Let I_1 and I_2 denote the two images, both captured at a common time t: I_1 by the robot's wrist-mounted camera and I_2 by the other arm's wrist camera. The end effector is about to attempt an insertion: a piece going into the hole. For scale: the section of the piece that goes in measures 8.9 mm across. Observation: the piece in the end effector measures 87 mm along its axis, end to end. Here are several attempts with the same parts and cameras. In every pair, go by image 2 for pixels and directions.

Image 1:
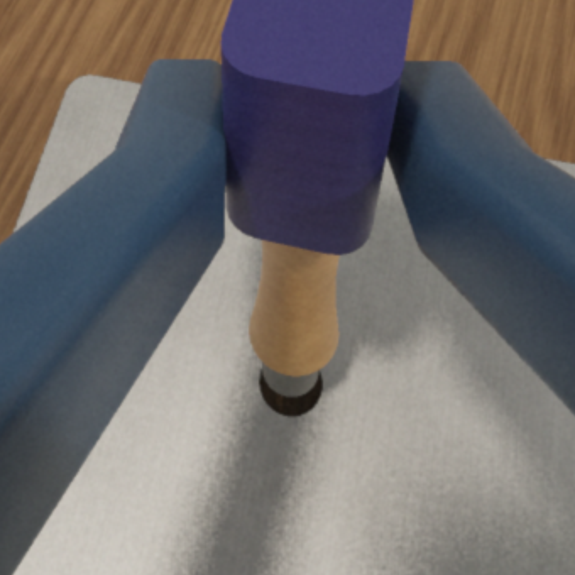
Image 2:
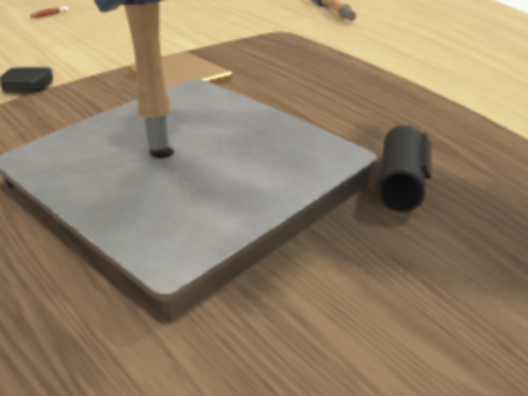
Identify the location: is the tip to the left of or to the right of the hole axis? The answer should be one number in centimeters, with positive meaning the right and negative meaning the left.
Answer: -0.11

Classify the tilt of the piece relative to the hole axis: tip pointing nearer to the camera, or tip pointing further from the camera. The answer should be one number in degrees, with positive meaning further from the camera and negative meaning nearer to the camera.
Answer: -5.8

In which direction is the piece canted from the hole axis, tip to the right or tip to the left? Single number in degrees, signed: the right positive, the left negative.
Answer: 4.0

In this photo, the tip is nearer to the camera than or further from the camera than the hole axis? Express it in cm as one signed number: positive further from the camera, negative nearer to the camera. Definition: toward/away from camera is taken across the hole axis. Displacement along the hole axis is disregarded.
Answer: 0.08

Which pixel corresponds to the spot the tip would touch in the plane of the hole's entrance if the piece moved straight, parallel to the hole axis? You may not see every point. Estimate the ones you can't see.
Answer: (158, 151)

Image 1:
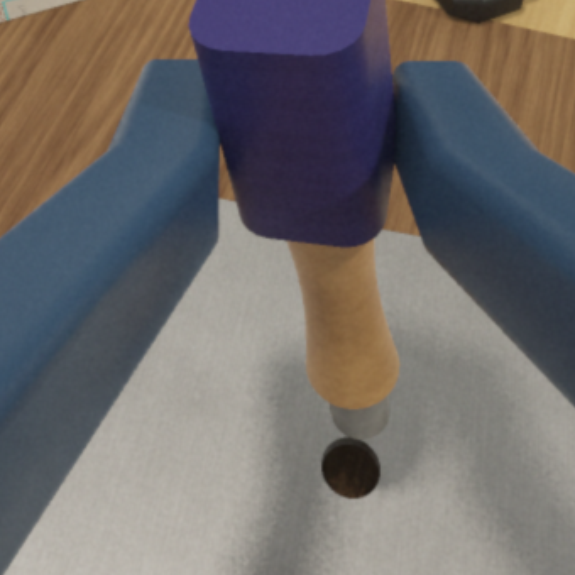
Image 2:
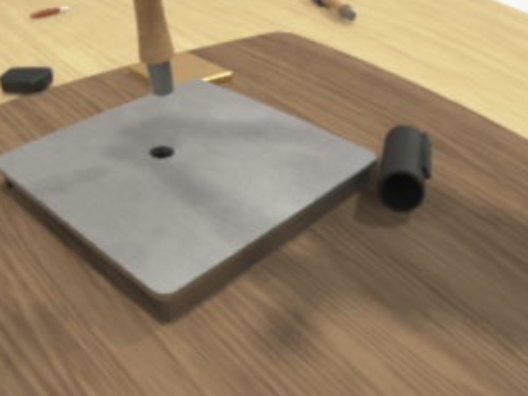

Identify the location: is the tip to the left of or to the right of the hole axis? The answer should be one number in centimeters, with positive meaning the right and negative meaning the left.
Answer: 0.14

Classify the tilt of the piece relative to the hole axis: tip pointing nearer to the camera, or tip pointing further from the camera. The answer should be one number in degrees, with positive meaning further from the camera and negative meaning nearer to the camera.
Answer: 4.1

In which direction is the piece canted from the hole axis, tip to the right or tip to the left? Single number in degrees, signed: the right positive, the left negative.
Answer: 6.8

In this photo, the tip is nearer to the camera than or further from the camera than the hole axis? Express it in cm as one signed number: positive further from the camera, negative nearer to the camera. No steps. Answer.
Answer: -0.10

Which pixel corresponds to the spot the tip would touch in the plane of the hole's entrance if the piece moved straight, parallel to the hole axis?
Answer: (165, 153)

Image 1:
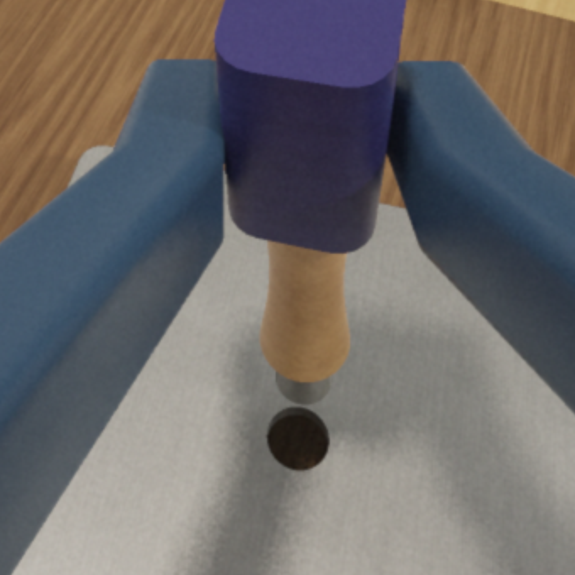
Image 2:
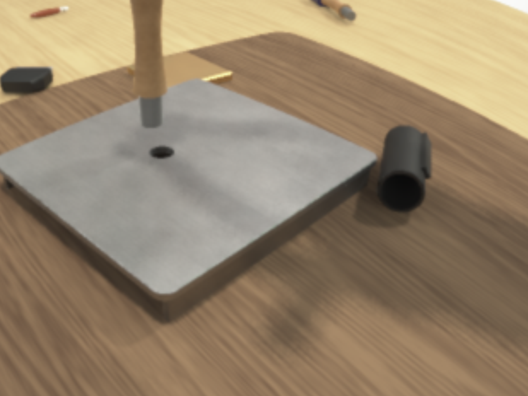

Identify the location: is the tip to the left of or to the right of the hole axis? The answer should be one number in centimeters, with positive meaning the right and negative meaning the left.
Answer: -0.35

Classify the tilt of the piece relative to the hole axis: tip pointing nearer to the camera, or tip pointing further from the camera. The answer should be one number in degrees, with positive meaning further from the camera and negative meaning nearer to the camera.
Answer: 3.9

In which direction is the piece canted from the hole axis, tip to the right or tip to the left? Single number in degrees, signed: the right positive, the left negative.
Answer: -0.2

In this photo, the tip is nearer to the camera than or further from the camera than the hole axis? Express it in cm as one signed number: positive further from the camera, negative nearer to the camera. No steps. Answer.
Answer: 0.32

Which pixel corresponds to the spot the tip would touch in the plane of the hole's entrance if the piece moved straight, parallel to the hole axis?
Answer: (152, 148)
